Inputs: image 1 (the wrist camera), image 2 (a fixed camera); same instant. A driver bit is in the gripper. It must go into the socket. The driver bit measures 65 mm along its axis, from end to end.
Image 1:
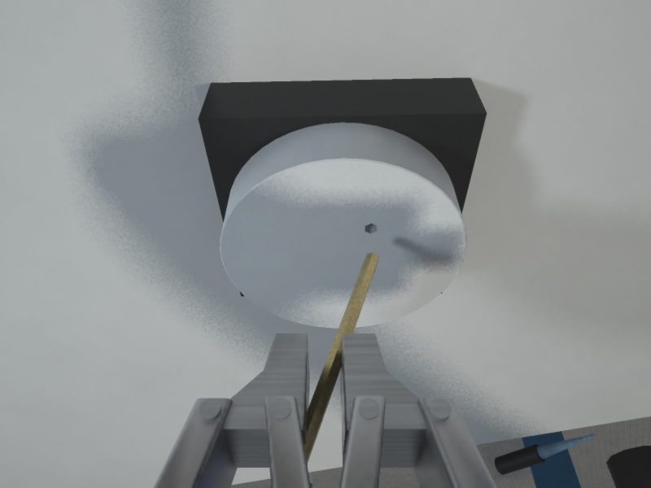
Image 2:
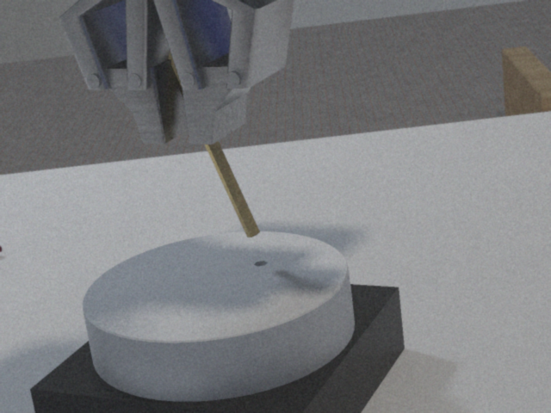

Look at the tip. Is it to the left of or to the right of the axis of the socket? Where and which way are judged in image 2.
left
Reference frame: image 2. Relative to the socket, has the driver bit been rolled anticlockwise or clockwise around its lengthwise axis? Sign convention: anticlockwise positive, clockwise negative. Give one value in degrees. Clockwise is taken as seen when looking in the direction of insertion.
-1.2
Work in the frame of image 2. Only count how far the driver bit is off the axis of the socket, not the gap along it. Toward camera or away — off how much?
1.6 mm toward the camera.
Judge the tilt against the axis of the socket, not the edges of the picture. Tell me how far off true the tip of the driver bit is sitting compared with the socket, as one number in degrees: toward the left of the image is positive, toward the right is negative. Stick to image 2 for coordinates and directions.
-16.5°
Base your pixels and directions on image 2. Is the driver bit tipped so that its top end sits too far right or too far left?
left
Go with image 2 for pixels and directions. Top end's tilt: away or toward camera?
away
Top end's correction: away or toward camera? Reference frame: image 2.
toward
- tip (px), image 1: (372, 256)
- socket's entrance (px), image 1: (371, 228)
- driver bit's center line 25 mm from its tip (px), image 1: (349, 319)
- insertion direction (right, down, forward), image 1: [0.00, -0.72, 0.70]
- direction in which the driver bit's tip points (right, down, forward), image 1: [0.32, -0.68, 0.66]
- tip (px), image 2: (254, 235)
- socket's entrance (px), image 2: (260, 263)
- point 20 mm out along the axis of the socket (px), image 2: (252, 205)
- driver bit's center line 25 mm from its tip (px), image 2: (221, 164)
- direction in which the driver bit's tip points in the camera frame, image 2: [0.41, 0.90, 0.18]
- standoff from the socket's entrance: 1.06 cm
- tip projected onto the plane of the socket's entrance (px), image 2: (258, 265)
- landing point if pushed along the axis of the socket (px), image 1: (370, 232)
